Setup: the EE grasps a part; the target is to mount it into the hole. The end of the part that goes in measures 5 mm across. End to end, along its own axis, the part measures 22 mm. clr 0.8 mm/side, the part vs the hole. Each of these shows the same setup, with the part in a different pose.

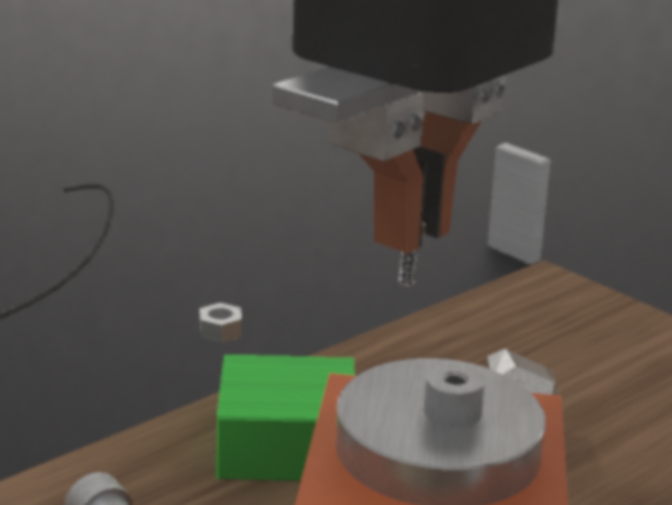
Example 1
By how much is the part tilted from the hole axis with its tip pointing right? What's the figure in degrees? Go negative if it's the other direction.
-2.8

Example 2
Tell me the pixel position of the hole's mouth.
(455, 378)

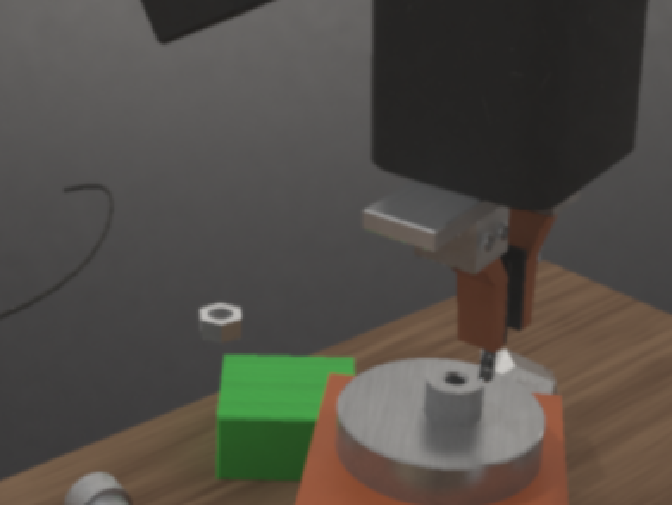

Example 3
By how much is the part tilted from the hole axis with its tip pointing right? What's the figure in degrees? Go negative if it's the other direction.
-4.2

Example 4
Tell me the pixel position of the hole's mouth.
(455, 378)

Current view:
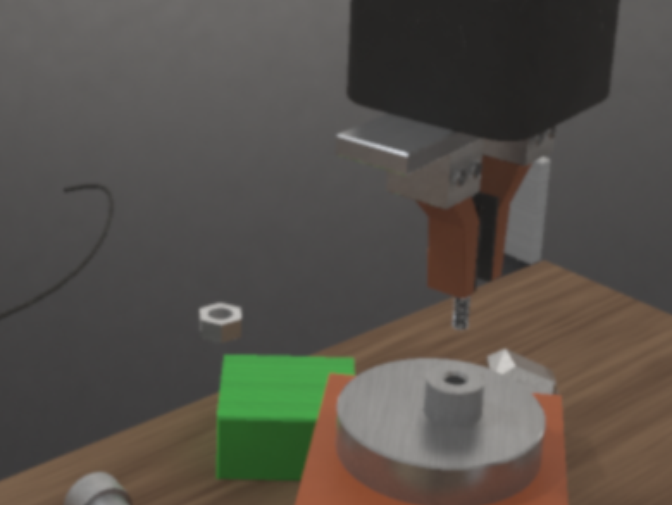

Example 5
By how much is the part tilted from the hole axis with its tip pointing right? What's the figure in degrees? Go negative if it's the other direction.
0.0

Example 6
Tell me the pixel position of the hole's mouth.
(455, 378)

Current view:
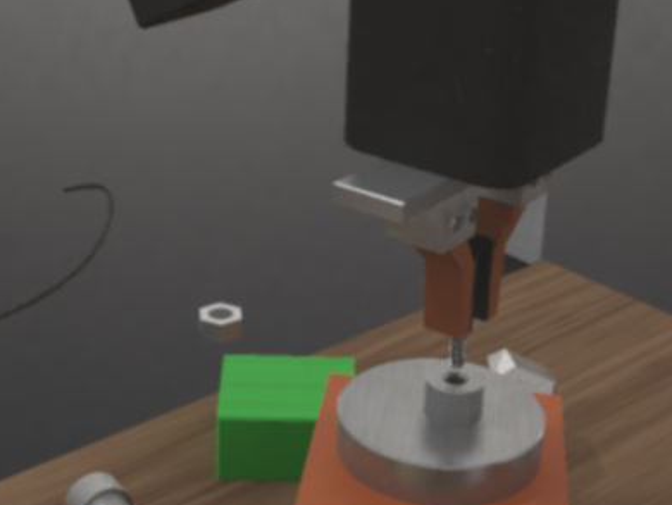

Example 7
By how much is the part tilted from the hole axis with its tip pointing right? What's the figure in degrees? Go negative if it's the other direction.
0.0

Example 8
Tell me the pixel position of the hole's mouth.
(455, 378)

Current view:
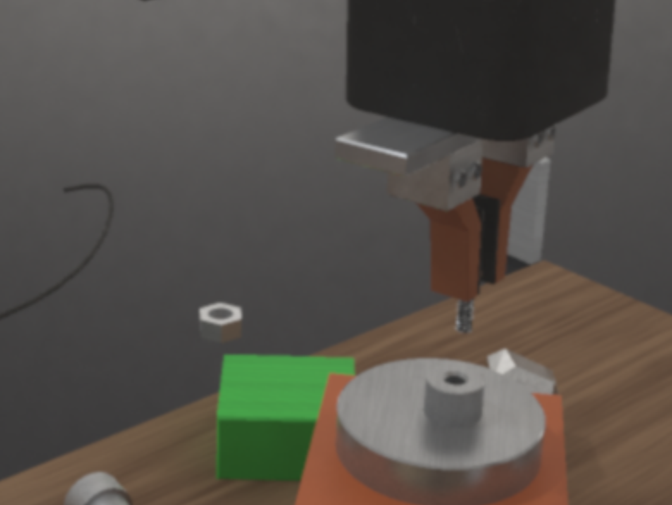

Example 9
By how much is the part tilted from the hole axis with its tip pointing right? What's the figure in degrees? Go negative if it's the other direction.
0.0

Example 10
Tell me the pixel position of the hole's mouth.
(455, 378)

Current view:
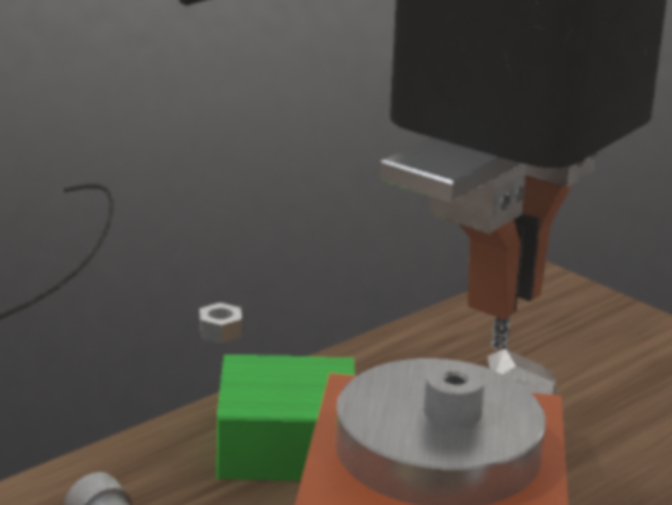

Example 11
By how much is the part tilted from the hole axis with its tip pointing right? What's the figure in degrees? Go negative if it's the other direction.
0.0

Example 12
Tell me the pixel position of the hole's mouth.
(455, 378)

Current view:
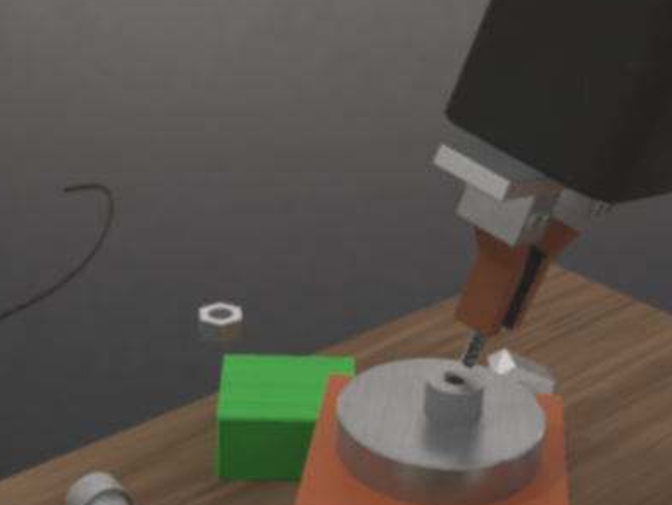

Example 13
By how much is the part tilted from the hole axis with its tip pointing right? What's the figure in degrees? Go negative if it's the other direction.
-17.6

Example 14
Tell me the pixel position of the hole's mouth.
(455, 378)

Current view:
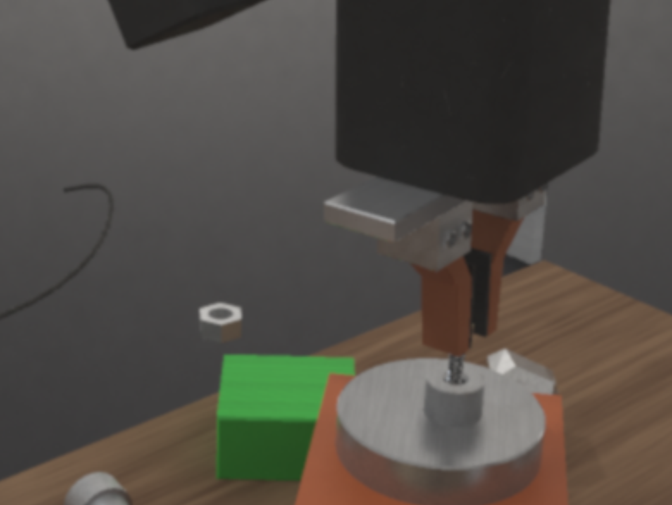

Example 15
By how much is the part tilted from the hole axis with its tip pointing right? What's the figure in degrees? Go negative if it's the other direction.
-2.0

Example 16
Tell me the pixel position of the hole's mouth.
(455, 378)
